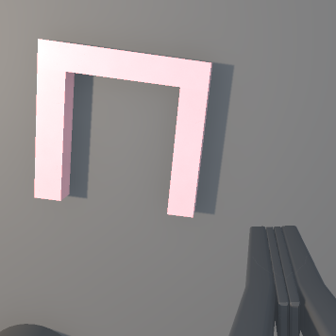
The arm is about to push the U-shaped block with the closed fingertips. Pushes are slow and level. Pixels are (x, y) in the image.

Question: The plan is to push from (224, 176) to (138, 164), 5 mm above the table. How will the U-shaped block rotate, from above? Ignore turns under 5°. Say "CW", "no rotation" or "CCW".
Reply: CW
